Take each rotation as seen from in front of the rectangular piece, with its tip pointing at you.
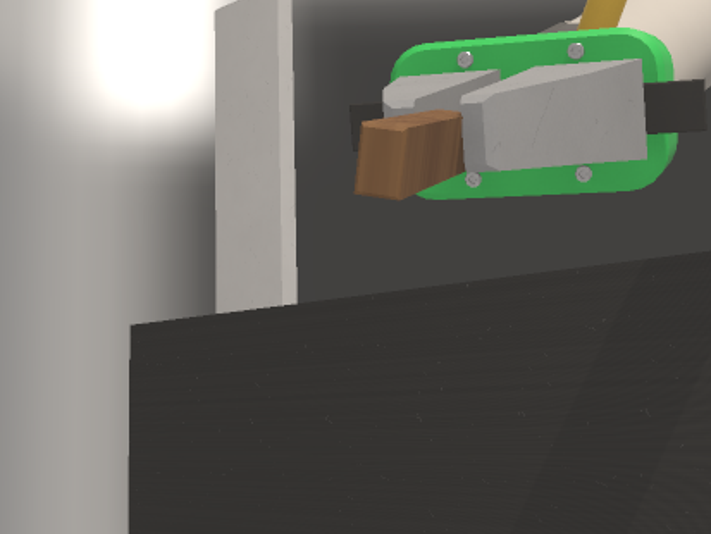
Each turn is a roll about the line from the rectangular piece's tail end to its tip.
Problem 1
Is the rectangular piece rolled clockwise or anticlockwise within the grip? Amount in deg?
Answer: Clockwise, 11 deg
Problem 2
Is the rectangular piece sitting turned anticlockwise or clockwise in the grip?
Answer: Clockwise
